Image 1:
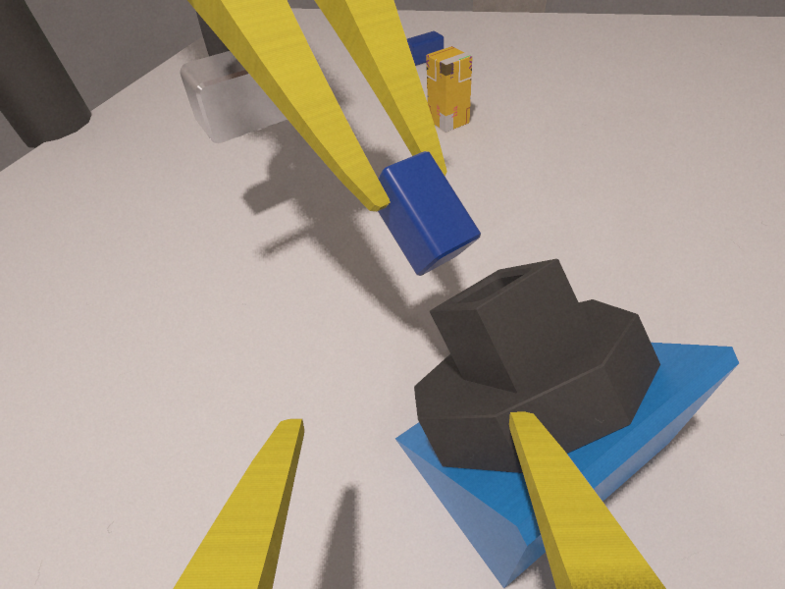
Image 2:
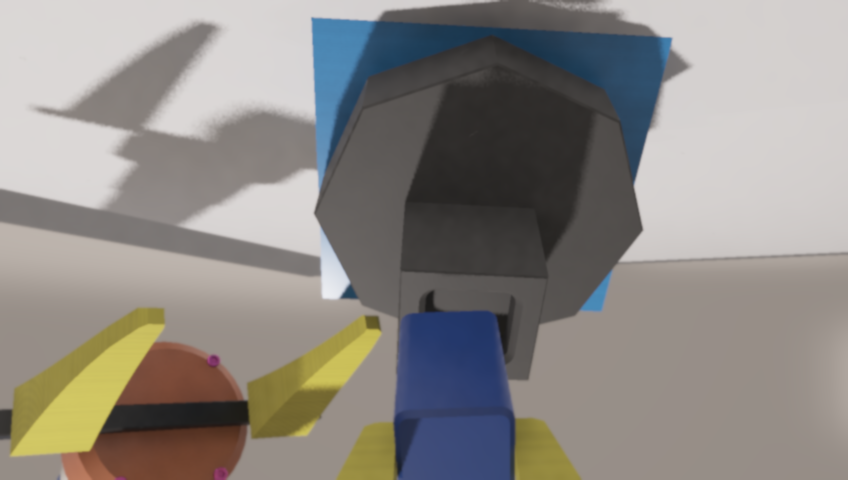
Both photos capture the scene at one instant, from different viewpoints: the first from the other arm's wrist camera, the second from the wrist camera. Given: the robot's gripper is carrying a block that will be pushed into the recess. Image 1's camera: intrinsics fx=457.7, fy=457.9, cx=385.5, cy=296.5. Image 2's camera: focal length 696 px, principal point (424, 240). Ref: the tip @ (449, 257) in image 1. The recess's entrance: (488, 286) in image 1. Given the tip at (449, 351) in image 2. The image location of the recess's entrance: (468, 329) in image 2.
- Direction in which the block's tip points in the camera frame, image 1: [0.51, 0.85, -0.09]
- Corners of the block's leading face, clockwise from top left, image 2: (404, 315), (491, 311), (492, 385), (409, 388)
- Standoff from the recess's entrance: 13.9 mm
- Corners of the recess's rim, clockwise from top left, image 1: (450, 302), (495, 274), (531, 268), (481, 299)
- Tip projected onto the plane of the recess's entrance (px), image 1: (467, 294)
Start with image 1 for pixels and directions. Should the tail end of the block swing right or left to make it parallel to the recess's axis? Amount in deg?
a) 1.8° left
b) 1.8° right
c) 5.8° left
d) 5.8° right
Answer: d
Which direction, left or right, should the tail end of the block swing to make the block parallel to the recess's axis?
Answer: Right
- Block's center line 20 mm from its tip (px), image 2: (452, 410)
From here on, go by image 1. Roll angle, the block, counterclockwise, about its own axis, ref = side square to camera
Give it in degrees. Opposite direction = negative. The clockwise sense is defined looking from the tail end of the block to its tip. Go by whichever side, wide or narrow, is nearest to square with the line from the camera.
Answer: 33.0
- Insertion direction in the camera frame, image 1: [0.46, 0.88, 0.11]
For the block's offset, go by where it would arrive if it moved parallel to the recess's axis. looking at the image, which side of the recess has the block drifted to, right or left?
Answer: left
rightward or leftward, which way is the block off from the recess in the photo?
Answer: leftward
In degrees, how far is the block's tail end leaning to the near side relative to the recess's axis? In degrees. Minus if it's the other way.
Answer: -10.8
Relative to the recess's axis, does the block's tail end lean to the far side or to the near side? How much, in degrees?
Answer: Far side, 10.8°
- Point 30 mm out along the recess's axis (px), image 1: (448, 202)
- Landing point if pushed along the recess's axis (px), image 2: (448, 307)
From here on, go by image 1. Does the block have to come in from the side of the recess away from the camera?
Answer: Yes
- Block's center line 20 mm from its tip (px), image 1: (418, 206)
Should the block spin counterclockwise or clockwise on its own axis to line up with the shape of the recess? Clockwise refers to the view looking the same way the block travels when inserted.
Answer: Clockwise
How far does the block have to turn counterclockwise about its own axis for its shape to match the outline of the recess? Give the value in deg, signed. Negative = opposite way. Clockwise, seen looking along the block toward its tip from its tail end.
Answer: -5.9
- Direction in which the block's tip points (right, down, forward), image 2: [0.00, -0.39, 0.92]
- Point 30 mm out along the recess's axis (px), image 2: (473, 434)
